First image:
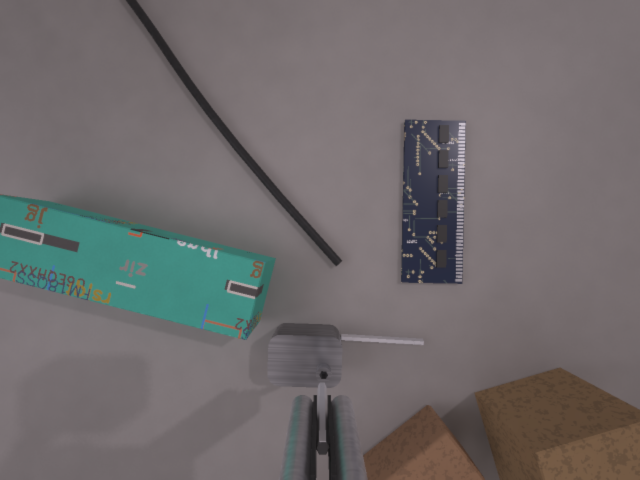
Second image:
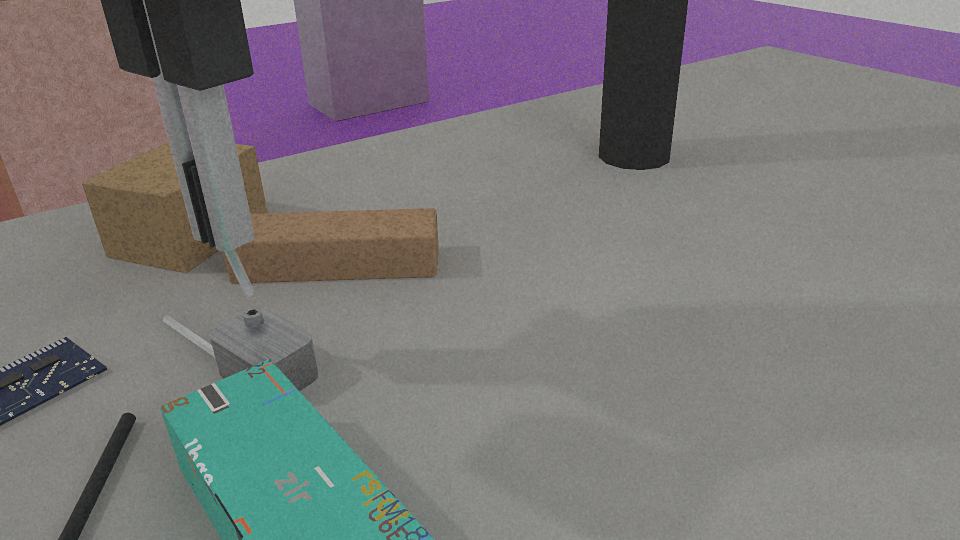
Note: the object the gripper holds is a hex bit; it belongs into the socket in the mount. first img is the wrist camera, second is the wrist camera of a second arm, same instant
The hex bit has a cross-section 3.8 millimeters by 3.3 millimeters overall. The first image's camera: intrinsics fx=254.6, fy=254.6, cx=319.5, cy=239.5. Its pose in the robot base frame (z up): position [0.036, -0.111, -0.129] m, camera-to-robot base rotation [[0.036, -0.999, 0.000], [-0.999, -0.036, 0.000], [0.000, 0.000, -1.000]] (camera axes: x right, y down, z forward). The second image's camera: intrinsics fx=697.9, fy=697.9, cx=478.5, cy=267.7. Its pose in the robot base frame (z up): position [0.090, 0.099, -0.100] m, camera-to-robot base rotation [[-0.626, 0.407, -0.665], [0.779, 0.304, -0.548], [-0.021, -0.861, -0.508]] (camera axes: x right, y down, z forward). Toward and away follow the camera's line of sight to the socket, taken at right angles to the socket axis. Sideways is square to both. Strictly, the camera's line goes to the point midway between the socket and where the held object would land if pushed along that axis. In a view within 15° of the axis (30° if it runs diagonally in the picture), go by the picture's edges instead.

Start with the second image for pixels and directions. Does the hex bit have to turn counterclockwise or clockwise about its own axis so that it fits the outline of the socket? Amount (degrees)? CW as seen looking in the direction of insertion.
Unclear from this view: somewhere between 25° clockwise and 5° counterclockwise. A closer look or another angle would help.

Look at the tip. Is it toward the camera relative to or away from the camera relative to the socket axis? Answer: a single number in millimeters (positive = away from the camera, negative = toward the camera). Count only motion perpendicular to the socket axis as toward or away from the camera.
-0.6

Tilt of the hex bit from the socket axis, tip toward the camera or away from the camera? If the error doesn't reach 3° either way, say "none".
Away

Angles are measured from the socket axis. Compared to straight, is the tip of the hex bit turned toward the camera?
No

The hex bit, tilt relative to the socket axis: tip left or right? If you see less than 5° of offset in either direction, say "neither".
Right

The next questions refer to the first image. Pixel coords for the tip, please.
[322, 386]

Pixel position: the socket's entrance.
[323, 375]

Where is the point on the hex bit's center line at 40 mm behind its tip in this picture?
[322, 434]

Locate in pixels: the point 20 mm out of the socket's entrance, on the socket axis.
[324, 401]

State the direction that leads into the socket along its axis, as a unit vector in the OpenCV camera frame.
[0.00, 0.00, 1.00]

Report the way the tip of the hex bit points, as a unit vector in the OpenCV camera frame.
[0.00, 0.20, 0.98]

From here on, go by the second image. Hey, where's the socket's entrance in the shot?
[252, 312]

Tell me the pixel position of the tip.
[250, 293]

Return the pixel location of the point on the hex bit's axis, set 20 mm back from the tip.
[231, 253]

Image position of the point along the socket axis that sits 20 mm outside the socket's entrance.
[242, 268]

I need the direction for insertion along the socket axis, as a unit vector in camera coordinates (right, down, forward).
[0.02, 0.86, 0.51]

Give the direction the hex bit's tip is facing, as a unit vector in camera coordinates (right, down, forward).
[0.14, 0.76, 0.64]

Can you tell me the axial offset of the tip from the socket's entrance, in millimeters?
8.8 mm

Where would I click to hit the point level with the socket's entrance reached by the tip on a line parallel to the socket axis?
[254, 312]

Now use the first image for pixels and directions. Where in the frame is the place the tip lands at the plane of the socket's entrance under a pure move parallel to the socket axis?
[321, 375]
